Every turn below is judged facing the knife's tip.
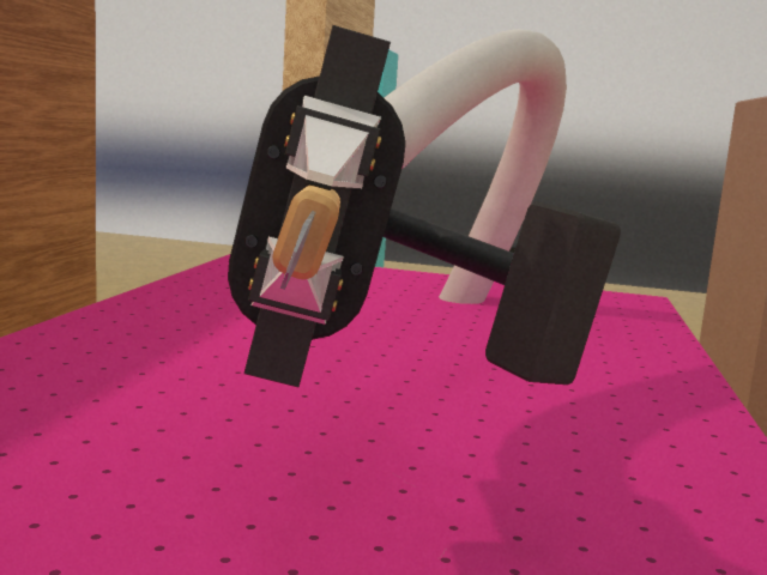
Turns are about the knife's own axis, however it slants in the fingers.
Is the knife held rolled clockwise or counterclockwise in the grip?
clockwise
